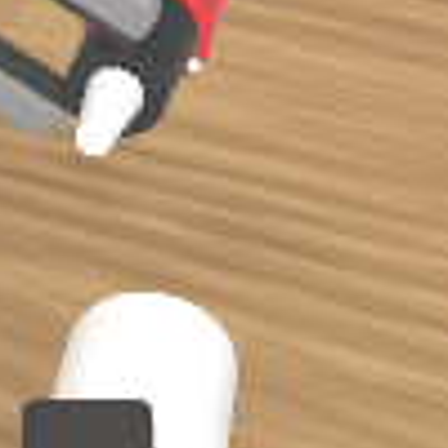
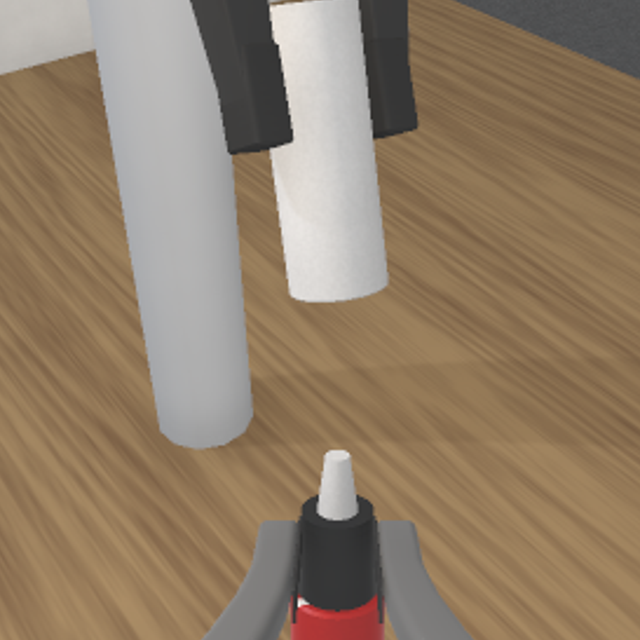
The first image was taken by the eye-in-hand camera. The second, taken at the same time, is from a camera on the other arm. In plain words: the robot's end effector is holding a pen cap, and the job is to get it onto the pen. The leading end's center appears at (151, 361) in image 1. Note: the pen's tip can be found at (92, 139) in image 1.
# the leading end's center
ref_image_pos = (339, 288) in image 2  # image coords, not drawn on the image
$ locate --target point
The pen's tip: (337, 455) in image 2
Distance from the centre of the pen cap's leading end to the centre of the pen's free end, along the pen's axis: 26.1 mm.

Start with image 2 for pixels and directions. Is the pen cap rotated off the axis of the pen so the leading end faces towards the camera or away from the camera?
towards

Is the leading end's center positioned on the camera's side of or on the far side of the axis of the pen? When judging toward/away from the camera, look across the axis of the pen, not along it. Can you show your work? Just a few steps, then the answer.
Image 2: leading end at (339, 288), pen at (337, 455)
Image 1: leading end at (151, 361), pen at (92, 139)
Let g be the gap along the axis, d the offset away from image 2's camera, and s the offset to the right in image 2
s ≈ 0.3 mm
In image 2 it looks 30.8 mm out along the axis: 0.89 g + 0.45 d = 30.8
In image 1 it looks 16.1 mm across the axis (right is positive): 0.97 d - 0.25 s = 16.1
Solving: g = 26.2 mm, d = 16.7 mm
Final answer: far side

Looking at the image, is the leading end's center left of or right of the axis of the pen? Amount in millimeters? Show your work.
Leading end at (339, 288), pen at (337, 455)
Gap along the axis ≈ 26.1 mm
Pushed straight on, it lands at (339, 416)
Its miss has a component of 1.5 px right
Scale that way ≈ 5.34 px/mm
Offset = 1.5 / 5.34 = 0.3 mm
Final answer: right, 0.3 mm

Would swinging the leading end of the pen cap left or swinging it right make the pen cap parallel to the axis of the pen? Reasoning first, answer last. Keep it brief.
Leading end at (339, 288)
50 mm back along its center line: (305, 10)
If it were straight, that would be at (339, 8)
The difference has a component of 34.4 px left
At about 5.82 px/mm, that's 34.4 / 5.82 = 5.9 mm
Its back end leans asin(5.9 / 50) = 7° that way, so its leading end points right
Final answer: left
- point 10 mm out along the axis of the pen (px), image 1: (70, 185)
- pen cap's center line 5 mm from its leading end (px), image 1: (145, 390)
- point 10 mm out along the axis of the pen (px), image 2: (337, 403)
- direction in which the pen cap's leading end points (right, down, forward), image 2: [0.12, 0.95, 0.28]
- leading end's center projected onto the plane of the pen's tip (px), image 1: (199, 222)

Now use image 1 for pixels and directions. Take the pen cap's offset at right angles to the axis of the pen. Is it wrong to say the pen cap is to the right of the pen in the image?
No

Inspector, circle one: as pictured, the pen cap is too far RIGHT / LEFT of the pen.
Right
